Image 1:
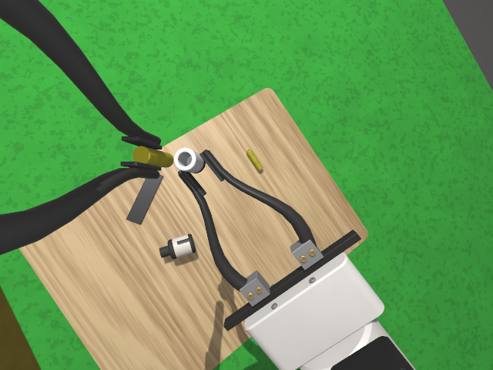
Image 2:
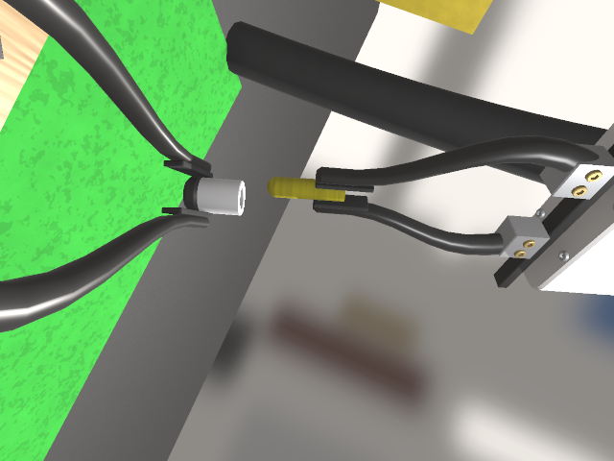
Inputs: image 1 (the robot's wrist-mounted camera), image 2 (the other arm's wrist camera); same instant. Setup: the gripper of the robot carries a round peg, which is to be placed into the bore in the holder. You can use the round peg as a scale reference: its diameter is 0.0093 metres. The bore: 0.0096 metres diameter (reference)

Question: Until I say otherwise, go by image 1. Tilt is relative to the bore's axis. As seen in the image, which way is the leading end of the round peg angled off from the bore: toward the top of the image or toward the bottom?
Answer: top

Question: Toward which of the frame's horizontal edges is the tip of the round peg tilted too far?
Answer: Toward the top edge

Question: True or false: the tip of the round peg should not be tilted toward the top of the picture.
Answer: True

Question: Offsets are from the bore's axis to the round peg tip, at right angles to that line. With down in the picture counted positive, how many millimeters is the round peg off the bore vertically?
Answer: 4.0 mm

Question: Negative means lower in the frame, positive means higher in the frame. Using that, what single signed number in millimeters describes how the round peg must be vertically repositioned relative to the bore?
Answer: +4.0 mm

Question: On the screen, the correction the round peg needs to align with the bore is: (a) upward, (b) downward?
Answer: (a) upward

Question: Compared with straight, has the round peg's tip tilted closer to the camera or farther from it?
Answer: Farther from the camera.

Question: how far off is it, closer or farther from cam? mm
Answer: farther, 5.5 mm

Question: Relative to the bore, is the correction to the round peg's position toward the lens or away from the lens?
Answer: Toward the lens

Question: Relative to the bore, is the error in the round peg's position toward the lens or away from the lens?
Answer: Away from the lens
